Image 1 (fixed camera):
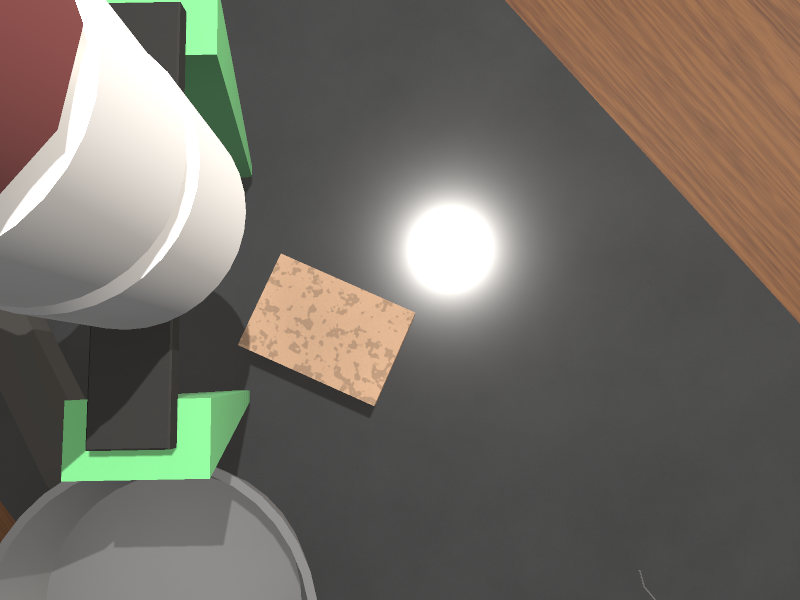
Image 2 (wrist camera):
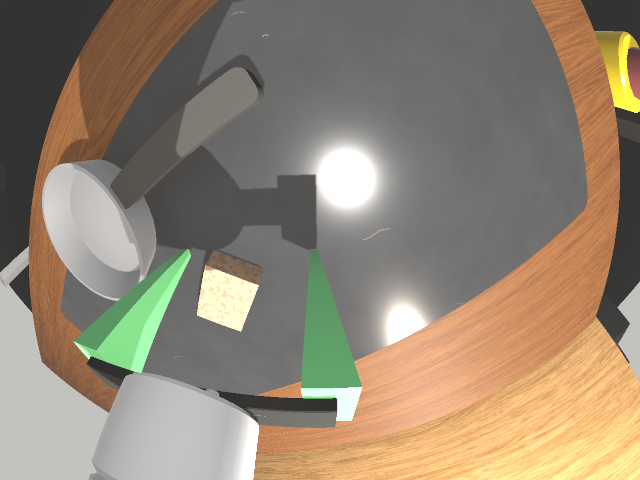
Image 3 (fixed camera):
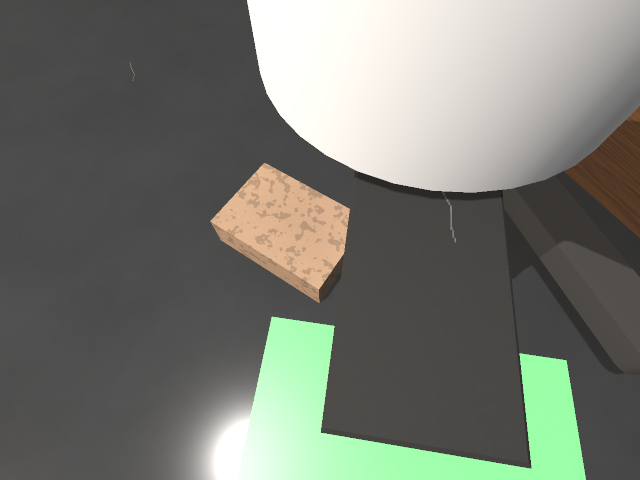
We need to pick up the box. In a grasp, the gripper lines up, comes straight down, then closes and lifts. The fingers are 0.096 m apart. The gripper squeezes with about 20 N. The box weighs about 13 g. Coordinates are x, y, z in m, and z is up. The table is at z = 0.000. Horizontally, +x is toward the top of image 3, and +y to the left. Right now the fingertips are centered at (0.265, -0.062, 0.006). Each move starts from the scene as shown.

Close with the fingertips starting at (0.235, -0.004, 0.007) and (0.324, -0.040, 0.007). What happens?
It's held firmly, and lifts cleanly.

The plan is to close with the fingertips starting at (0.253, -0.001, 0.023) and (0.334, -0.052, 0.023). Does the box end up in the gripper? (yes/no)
no

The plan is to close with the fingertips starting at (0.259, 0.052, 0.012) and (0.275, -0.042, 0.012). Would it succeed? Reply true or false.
false

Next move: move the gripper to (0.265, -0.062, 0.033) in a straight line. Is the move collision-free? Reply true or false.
true

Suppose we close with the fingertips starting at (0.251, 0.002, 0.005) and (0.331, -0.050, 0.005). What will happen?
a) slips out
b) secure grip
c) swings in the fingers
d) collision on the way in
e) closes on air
b

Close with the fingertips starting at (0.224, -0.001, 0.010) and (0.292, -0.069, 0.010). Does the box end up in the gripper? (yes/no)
no

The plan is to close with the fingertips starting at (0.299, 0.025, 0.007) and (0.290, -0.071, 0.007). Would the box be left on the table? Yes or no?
No

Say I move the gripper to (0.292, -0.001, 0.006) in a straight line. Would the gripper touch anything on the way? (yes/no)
no

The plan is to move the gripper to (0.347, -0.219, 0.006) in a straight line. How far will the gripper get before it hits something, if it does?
About 0.028 m

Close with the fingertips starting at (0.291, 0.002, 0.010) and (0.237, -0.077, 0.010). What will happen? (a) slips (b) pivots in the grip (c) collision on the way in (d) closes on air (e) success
c

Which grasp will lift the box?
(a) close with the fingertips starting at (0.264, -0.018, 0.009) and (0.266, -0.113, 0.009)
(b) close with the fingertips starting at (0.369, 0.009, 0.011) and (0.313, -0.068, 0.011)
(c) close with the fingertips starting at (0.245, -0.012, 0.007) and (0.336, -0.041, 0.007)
(c)

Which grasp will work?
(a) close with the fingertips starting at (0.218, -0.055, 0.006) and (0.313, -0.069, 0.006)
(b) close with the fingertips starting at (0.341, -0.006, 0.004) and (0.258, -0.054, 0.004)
(b)

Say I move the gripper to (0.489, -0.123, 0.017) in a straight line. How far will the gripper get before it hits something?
About 0.019 m

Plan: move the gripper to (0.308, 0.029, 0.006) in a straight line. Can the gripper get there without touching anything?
Yes

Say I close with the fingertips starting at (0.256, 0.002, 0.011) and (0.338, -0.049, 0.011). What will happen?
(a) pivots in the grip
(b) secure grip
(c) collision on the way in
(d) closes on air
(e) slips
b
